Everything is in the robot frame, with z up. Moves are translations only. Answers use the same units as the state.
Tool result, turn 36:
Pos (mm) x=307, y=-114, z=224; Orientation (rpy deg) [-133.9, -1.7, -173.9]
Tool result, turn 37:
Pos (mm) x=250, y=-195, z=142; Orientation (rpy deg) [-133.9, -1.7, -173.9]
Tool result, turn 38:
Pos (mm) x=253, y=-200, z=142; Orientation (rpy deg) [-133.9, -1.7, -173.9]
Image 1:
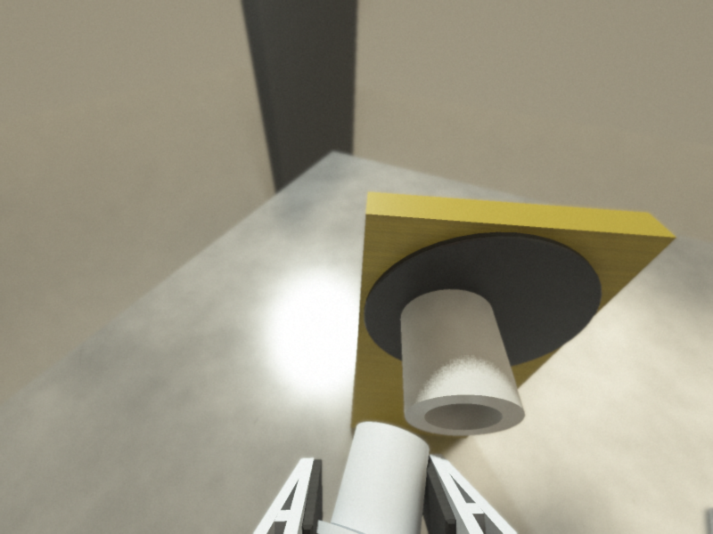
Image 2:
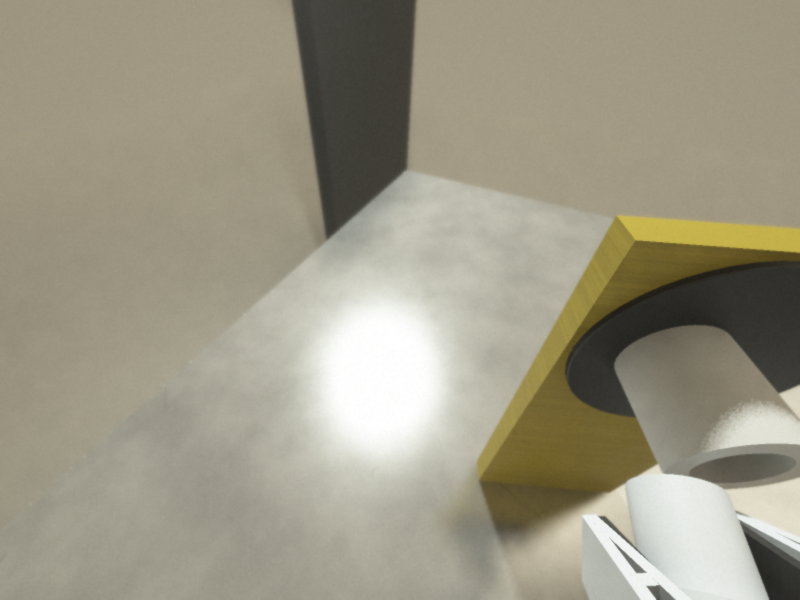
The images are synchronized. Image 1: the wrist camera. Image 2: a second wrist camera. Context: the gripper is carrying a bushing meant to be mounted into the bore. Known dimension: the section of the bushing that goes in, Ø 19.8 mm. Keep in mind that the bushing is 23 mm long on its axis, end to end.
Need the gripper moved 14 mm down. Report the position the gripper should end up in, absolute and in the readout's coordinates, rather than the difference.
x=253, y=-200, z=128
